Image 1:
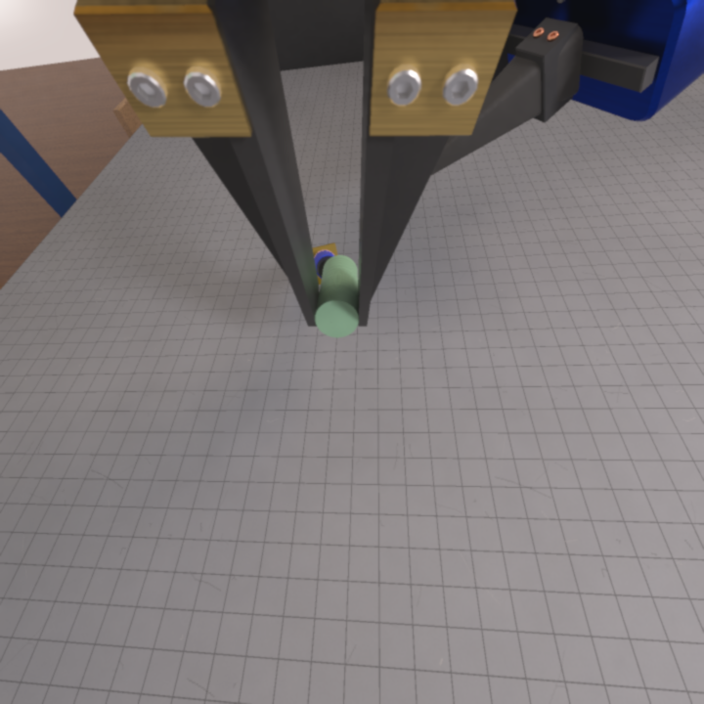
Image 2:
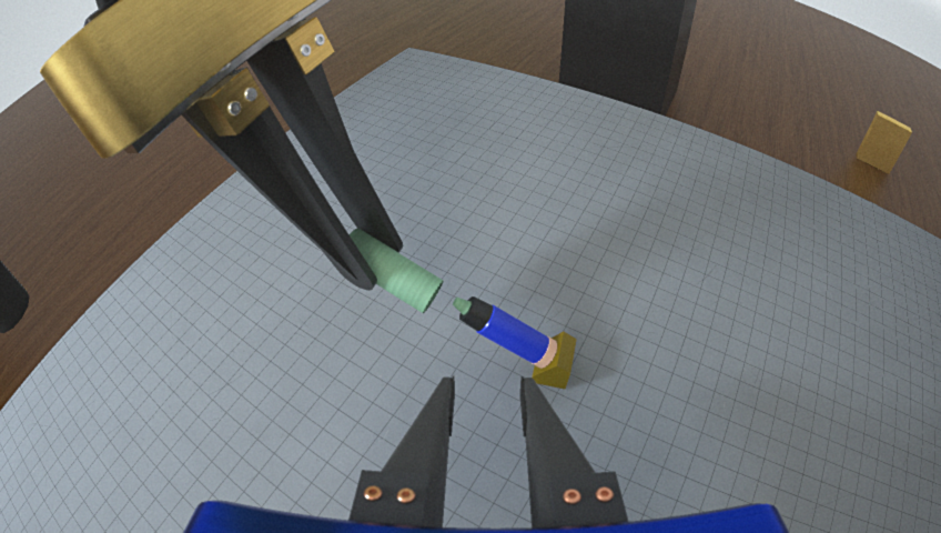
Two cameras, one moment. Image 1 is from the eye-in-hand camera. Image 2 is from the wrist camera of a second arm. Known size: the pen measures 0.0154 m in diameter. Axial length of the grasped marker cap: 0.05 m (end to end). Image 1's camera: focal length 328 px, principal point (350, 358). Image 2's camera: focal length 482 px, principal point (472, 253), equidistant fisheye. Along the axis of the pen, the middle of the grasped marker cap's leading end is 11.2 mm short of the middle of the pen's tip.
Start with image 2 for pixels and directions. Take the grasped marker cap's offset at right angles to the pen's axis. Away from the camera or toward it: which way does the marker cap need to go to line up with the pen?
away
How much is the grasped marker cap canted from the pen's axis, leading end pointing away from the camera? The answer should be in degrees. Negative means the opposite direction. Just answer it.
-18
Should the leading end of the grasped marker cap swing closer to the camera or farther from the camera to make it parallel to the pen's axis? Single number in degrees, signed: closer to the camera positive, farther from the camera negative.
-18
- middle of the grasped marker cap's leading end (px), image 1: (340, 271)
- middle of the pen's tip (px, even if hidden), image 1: (330, 271)
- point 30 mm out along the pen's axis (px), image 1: (335, 279)
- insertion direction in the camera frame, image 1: [-0.13, -0.38, 0.92]
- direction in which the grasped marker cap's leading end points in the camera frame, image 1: [0.01, -0.62, 0.78]
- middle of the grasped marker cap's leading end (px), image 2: (433, 297)
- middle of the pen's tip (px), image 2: (454, 301)
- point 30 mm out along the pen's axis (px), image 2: (403, 271)
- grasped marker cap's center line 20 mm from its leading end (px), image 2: (399, 275)
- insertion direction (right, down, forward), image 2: [0.82, 0.51, 0.25]
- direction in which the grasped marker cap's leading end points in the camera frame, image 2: [0.86, 0.51, -0.06]
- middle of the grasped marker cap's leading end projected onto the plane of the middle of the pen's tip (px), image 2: (452, 308)
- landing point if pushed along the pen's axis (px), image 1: (338, 269)
